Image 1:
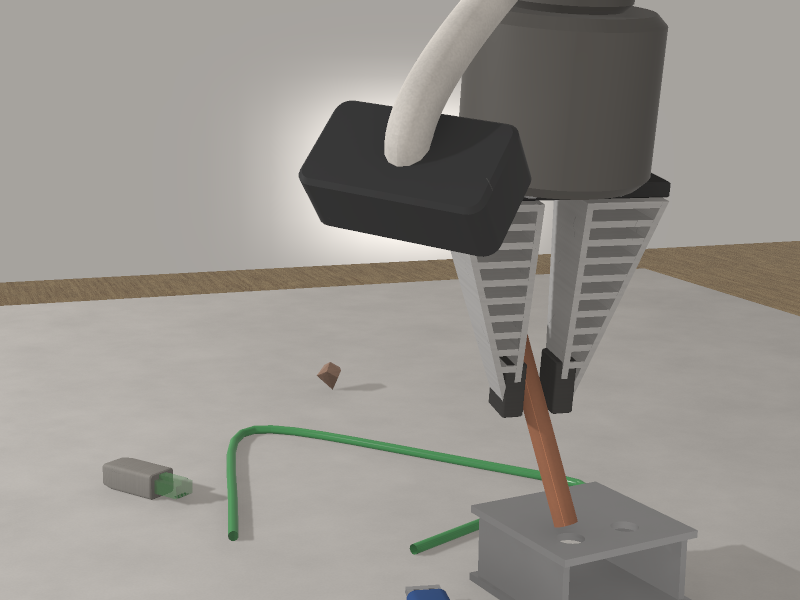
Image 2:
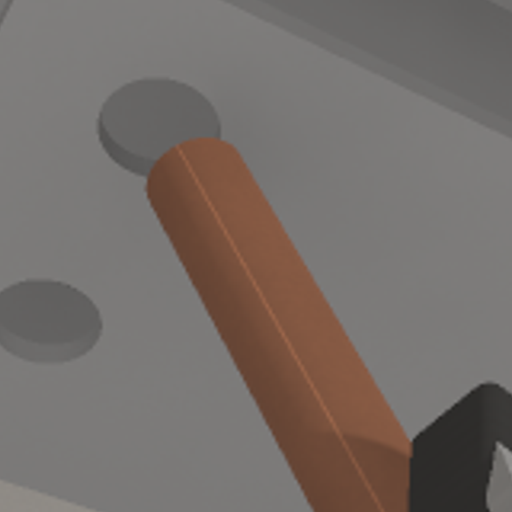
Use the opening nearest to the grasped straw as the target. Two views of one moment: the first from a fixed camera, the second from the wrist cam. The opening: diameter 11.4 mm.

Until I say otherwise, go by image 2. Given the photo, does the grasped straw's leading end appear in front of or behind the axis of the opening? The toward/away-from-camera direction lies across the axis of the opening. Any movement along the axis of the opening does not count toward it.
Behind
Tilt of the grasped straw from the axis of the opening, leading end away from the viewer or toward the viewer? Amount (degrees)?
Toward, 1.2°
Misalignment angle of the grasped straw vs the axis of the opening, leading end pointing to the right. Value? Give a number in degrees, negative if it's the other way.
-20.4
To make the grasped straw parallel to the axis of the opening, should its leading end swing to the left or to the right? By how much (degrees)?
Right, 20.4°
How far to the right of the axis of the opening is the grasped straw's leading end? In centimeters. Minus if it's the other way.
0.35
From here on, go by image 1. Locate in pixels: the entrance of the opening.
(570, 538)
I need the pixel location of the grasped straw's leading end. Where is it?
(566, 524)
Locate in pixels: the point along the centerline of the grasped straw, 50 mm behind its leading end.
(533, 400)
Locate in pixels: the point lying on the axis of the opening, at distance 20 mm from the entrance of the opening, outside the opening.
(572, 489)
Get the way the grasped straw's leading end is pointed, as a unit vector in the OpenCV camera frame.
[0.26, 0.97, -0.04]
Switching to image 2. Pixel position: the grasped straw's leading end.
(195, 179)
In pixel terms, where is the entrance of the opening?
(159, 129)
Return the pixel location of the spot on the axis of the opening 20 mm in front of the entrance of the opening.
(152, 265)
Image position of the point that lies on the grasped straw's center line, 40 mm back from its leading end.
(365, 481)
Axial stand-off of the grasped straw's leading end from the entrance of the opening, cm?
0.43 cm
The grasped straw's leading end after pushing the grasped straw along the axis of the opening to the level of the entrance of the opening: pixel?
(196, 152)
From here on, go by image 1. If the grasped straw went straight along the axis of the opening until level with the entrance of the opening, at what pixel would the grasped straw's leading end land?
(565, 534)
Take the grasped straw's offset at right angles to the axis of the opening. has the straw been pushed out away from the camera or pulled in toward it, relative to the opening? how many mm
pushed out away from the camera, 3.6 mm
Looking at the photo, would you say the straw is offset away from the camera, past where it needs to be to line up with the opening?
Yes
